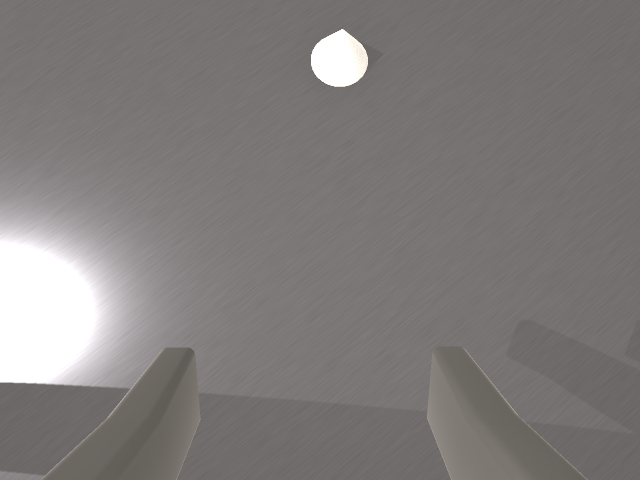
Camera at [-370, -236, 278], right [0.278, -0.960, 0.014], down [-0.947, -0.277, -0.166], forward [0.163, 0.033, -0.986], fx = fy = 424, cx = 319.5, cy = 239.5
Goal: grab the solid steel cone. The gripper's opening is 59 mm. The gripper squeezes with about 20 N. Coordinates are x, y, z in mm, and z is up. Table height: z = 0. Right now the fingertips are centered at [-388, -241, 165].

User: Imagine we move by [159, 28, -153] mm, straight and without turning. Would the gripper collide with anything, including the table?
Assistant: No.

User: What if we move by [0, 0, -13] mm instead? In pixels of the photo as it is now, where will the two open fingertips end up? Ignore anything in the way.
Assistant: [210, 378] and [417, 377]

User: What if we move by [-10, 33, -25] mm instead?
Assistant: [109, 372] and [299, 371]
